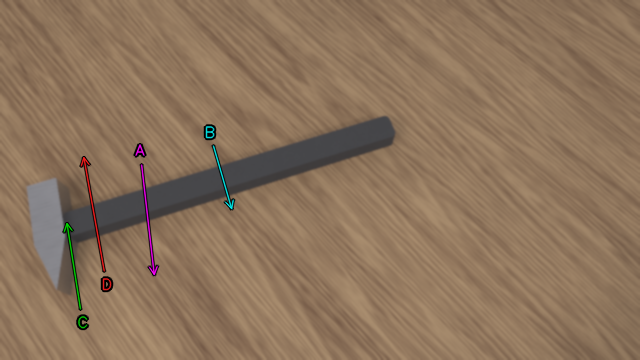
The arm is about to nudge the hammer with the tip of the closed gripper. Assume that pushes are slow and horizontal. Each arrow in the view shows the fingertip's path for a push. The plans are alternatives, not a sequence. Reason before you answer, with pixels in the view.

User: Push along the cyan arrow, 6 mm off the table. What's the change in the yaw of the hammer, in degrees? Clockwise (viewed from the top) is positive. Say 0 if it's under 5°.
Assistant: Center of mass: (85, 219)
Path: (213, 145) to (231, 208)
Looking along the push, its line passes 103 mm left of the center of mass.
Pushing on the left turns it clockwise.
Answer: 19

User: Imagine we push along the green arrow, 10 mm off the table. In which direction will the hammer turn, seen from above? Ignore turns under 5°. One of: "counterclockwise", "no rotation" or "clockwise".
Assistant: Center of mass: (85, 219)
Path: (80, 309) to (66, 223)
Looking along the push, its line passes 14 mm left of the center of mass.
Pushing on the left turns it clockwise.
Answer: clockwise

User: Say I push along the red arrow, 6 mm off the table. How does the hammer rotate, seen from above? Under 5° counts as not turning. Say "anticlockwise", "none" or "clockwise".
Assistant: Center of mass: (85, 219)
Path: (104, 271) to (83, 157)
Looking along the push, its line passes 5 mm right of the center of mass.
Pushing on the right turns it counterclockwise.
Answer: anticlockwise
